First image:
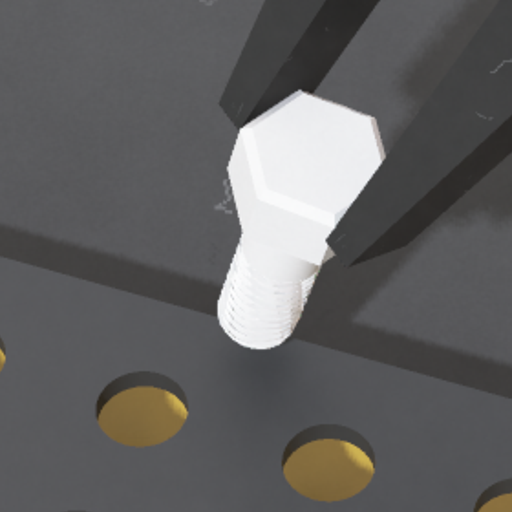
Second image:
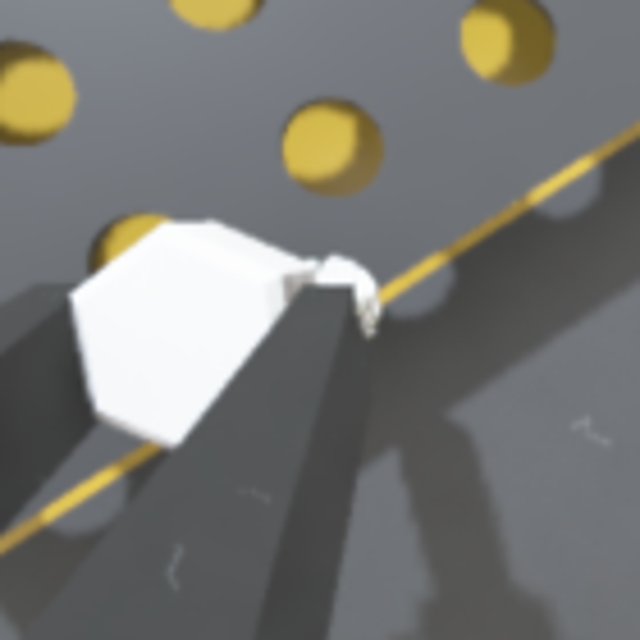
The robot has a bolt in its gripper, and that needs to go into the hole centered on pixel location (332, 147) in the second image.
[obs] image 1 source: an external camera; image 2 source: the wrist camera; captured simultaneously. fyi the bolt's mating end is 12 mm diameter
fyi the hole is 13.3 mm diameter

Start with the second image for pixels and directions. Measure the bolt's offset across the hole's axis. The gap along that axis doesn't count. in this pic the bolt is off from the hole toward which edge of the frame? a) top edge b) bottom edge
b
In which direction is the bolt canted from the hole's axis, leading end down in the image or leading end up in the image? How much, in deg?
up, 5°
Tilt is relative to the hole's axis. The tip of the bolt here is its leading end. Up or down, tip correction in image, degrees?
Down 5°
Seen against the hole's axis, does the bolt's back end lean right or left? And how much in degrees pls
left, 13°
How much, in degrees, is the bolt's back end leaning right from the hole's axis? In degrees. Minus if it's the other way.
-13
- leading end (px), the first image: [256, 315]
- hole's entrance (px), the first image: [141, 408]
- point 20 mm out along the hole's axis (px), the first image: [134, 325]
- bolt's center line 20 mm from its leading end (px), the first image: [283, 246]
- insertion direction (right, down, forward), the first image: [-0.01, 0.61, 0.79]
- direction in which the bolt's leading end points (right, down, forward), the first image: [-0.21, 0.49, 0.85]
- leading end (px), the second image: [335, 303]
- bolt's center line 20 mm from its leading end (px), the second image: [280, 319]
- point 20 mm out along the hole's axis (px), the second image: [320, 123]
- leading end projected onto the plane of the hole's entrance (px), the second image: [337, 303]
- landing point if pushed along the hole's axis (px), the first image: [257, 337]
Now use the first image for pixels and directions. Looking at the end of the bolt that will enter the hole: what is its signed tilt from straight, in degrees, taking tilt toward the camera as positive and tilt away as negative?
-9°
